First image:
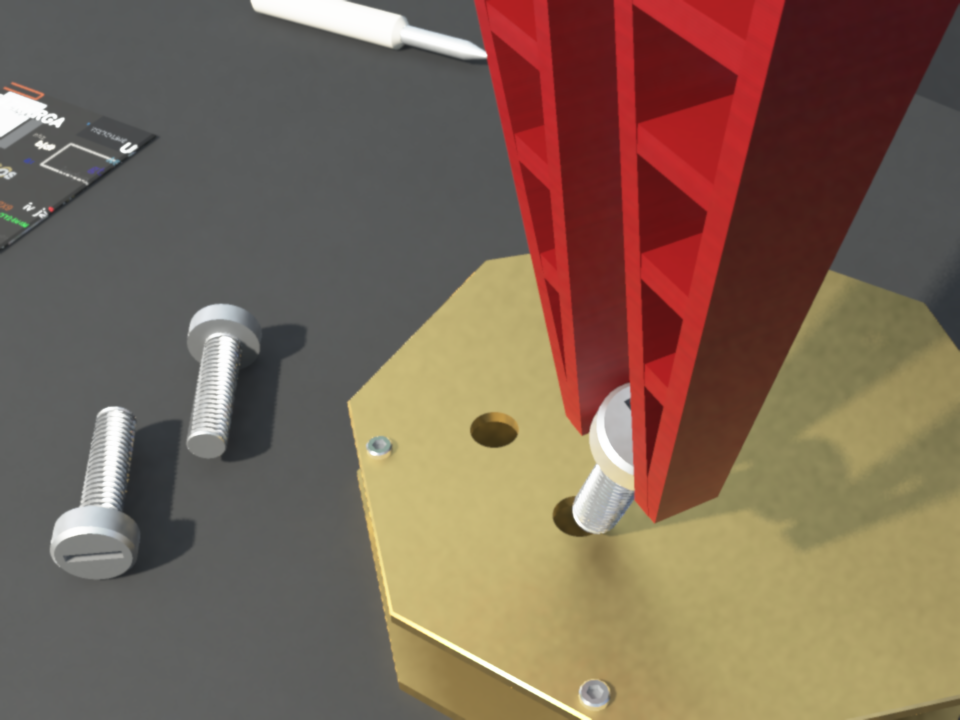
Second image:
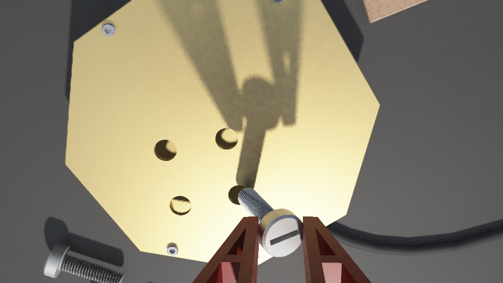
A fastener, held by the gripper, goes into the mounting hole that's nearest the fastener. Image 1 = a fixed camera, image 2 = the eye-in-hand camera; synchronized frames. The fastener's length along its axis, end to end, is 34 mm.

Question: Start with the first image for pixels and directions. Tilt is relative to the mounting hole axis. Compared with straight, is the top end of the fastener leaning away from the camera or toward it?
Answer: Toward
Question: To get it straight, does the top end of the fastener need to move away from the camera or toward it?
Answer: Away
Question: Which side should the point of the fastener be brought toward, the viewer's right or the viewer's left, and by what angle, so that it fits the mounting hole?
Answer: The viewer's right, 11.5°
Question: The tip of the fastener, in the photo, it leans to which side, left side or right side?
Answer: left
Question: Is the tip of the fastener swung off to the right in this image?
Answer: No.
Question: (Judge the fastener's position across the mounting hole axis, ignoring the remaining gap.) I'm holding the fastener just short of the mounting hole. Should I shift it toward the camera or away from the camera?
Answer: I should shift it away from the camera.
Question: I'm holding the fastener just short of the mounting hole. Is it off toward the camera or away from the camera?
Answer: It's off toward the camera.
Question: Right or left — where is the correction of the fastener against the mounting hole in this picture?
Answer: Left
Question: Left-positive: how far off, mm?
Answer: -3 mm
